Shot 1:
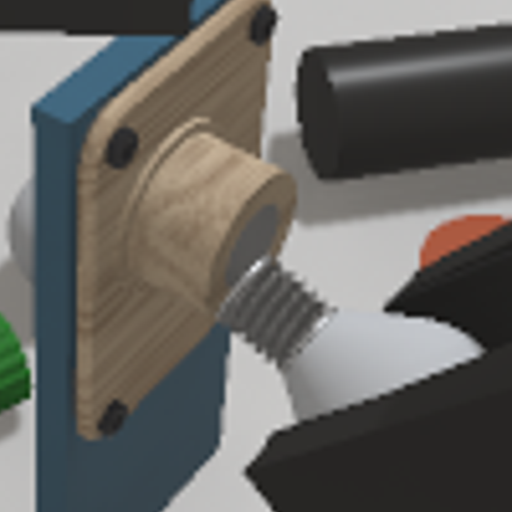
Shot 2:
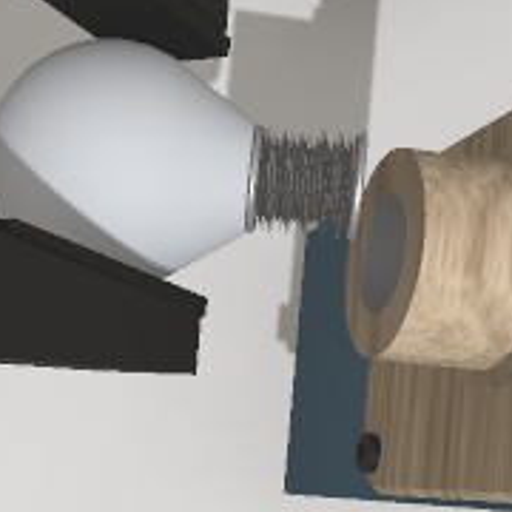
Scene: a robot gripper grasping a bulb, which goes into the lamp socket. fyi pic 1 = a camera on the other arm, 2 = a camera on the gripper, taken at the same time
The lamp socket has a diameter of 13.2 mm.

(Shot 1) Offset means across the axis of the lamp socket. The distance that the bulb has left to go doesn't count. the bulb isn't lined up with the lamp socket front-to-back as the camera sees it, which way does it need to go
back, away from the camera

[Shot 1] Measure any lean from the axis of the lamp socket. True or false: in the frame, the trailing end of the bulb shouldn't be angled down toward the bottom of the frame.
True

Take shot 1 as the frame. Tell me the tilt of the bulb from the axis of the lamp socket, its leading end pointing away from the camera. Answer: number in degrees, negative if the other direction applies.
-12

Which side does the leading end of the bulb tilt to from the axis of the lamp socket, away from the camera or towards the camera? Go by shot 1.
Towards
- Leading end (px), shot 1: (242, 286)
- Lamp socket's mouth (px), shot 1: (252, 246)
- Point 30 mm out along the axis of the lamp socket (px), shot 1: (448, 348)
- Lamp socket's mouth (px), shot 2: (382, 254)
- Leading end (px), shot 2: (361, 187)
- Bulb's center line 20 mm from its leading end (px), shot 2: (177, 173)
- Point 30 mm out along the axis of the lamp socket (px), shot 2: (109, 221)
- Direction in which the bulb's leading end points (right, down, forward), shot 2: [0.98, 0.11, -0.14]
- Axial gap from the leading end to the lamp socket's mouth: 2.9 mm
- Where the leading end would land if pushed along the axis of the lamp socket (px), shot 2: (386, 190)
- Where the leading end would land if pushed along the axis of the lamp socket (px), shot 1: (224, 276)

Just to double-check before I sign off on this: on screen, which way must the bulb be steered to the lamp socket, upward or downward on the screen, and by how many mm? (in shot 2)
Downward, 6.7 mm

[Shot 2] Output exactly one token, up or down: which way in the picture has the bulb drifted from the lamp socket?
up
